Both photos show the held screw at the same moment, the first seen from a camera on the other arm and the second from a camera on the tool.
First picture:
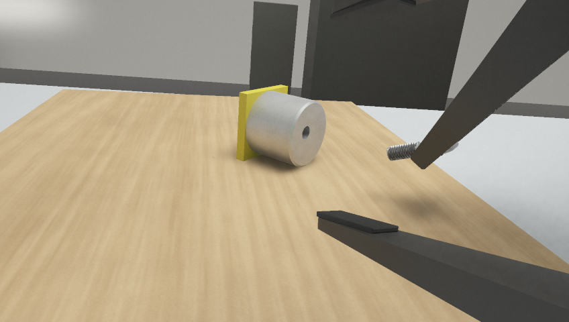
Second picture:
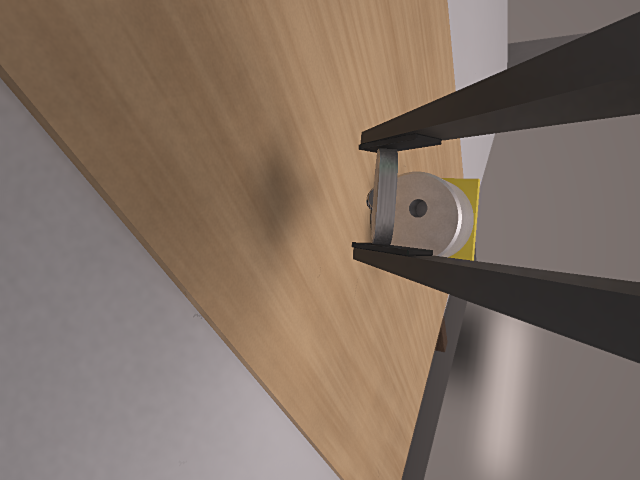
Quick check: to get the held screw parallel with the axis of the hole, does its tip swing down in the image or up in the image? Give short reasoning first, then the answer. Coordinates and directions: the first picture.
Tip at (389, 153)
10 mm back along its center line: (407, 150)
If it were straight, that would be at (407, 158)
The difference has a component of 7.6 px up in the image
At about 1.94 px/mm, that's 7.6 / 1.94 = 3.9 mm
Its tail end leans asin(3.9 / 10) = 23° that way, so its tip points down in the image
Answer: up
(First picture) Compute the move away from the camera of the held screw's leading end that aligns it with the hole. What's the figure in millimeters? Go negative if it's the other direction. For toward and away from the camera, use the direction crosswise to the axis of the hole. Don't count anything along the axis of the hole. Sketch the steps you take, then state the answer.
The first picture: tip at (389, 153), hole at (305, 132)
The second picture: tip at (378, 200), hole at (418, 208)
Let g be the gap along the axis, d the offset away from the first picture's camera, and s the offset downward in the first picture
s ≈ -1.3 mm
In the first picture it looks 45.9 mm out along the axis: 0.87 g + 0.49 d = 45.9
In the second picture it looks -0.3 mm across the axis (down is positive): 0.98 d - 0.2 s = -0.3
Solving: g = 53.1 mm, d = -0.6 mm
Answer: 0.6
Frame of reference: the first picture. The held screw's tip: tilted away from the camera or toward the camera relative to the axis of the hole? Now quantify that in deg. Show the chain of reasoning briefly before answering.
Tip at (389, 153)
10 mm back along its center line: (407, 150)
If it were straight, that would be at (407, 158)
The difference has a component of 0.7 px toward the camera
At about 0.54 px/mm, that's 0.7 / 0.54 = 1.3 mm
Its tail end leans asin(1.3 / 10) = 7° that way, so its tip points away from the camera
Answer: away, 7°
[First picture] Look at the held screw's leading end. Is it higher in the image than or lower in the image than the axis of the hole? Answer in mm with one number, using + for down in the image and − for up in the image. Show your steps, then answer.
Tip at (389, 153), hole at (305, 132)
Gap along the axis ≈ 53.0 mm
Pushed straight in, it lands at (306, 130)
Its miss has a component of 2.2 px up in the image
Scale that way ≈ 1.68 px/mm
Offset = 2.2 / 1.68 = 1.3 mm
Answer: -1.3
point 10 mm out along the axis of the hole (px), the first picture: (320, 136)
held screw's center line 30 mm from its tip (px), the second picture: (385, 196)
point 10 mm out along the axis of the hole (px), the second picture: (411, 207)
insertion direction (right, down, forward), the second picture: [0.49, -0.02, 0.87]
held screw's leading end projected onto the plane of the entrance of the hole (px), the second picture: (421, 208)
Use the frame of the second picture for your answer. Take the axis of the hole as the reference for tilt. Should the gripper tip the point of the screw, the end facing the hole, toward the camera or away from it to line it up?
Toward the camera
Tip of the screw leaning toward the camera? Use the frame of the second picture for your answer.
No
